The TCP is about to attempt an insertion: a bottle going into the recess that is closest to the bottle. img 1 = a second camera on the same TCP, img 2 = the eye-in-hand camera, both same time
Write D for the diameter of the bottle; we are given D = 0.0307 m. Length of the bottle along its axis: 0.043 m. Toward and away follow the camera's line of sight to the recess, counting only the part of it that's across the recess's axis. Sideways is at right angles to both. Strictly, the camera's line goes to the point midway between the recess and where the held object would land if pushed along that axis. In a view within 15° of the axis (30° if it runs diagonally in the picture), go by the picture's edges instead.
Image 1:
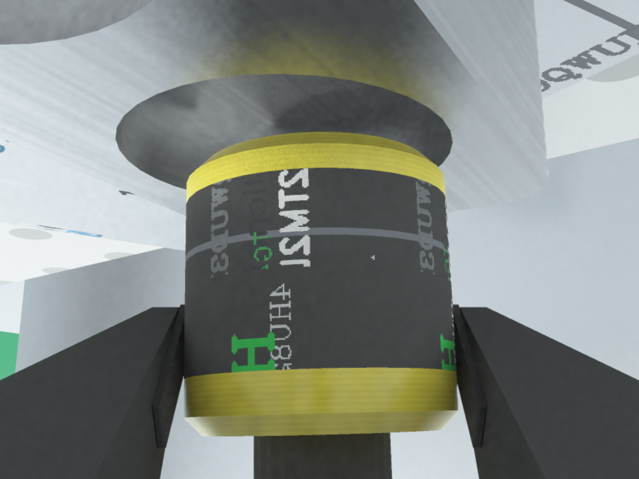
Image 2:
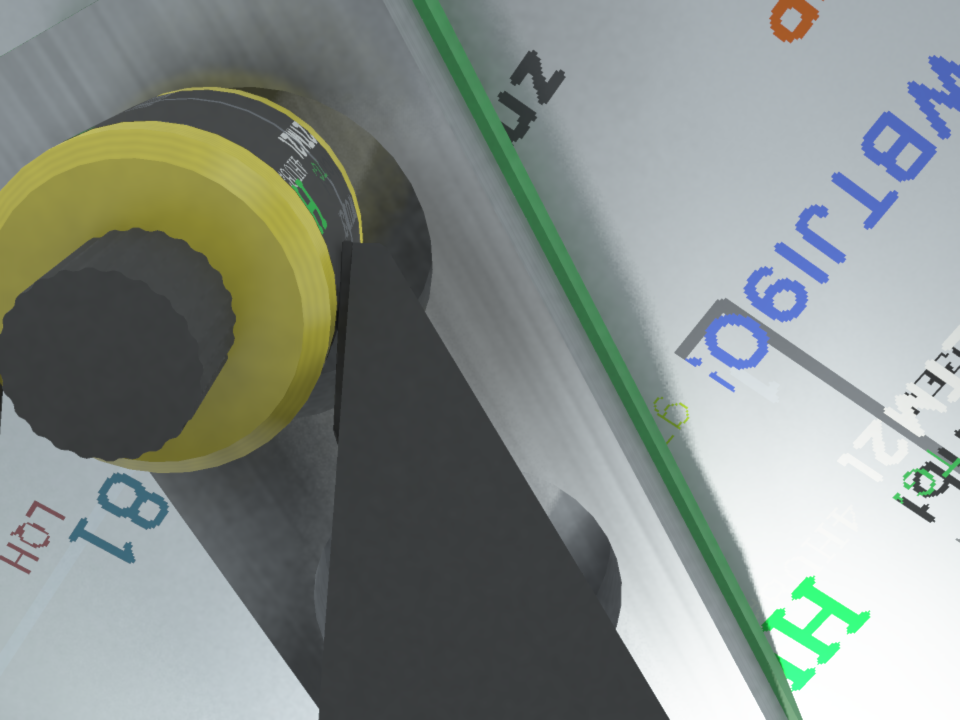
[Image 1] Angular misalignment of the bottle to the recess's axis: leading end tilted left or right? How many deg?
Left, 1°

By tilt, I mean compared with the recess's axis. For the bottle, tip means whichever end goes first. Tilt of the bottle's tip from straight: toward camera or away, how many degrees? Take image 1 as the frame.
Toward, 3°

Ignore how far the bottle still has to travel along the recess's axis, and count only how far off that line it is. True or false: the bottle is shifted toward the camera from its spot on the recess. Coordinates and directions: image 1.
False

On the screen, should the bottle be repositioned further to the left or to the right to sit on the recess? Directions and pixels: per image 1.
It should be repositioned further to the left.

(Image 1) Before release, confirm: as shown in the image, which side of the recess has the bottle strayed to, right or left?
Right

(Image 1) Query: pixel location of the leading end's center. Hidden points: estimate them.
[315, 171]

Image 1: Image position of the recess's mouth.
[285, 151]

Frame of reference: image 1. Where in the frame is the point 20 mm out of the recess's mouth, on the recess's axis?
[283, 321]

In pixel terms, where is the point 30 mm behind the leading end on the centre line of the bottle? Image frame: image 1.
[321, 425]

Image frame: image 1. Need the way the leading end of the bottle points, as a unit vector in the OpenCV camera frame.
[-0.02, -0.97, 0.22]

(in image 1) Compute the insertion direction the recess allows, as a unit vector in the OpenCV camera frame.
[0.00, -0.96, 0.27]

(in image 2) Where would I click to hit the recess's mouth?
[258, 263]

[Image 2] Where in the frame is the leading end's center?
[222, 228]

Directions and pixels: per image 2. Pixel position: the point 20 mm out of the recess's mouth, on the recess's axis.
[224, 329]

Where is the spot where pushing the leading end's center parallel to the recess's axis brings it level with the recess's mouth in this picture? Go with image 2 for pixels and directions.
[224, 226]

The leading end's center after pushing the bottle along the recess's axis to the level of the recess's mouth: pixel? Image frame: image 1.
[315, 164]
